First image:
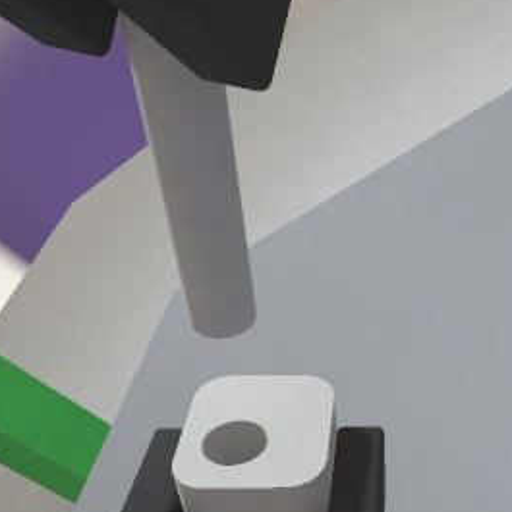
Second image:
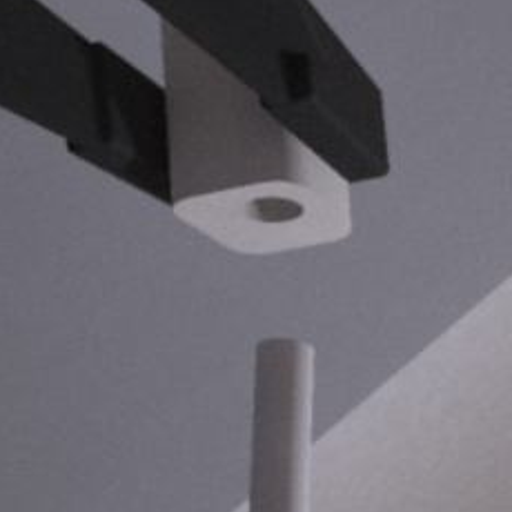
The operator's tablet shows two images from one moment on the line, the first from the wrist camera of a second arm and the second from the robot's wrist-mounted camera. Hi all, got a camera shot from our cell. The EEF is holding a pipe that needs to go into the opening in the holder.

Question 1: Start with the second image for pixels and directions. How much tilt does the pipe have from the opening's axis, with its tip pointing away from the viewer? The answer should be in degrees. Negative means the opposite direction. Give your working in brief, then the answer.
If it were straight, the pipe would be seen about 76° from end-on
It's seen about 70° from end-on
Its tail end leans 76 - 70 = 6° toward the viewer, so its tip points away from the viewer
So: 6
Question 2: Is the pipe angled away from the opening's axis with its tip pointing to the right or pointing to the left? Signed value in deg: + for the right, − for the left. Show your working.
Tip at (285, 348)
30 mm back along its center line: (279, 499)
If it were straight, that would be at (296, 501)
The difference has a component of 16.8 px to the left
At about 5.36 px/mm, that's 16.8 / 5.36 = 3.1 mm
Its tail end leans asin(3.1 / 30) = 6° that way, so its tip points to the right
So: 6
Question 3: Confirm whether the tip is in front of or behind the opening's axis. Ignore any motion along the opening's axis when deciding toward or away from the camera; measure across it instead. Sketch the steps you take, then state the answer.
The second image: tip at (285, 348), opening at (272, 210)
The first image: tip at (222, 315), opening at (235, 442)
Let g be the gap along the axis, d the offset away from the second image's camera, and s the offset to the right in the second image
s ≈ 0.5 mm
In the second image it looks 25.4 mm out along the axis: 0.92 g + 0.39 d = 25.4
In the first image it looks 2.3 mm across the axis (right is positive): 0.69 d - 0.73 s = 2.3
Solving: g = 26.0 mm, d = 3.9 mm
So: Behind
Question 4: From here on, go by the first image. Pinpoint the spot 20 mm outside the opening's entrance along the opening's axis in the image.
(217, 357)
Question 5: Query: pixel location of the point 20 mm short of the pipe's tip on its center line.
(204, 215)
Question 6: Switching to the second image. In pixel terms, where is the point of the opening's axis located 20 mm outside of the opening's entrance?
(279, 312)
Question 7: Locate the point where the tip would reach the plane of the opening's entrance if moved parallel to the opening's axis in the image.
(275, 218)
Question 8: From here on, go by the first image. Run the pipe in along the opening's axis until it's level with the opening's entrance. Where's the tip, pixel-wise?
(245, 428)
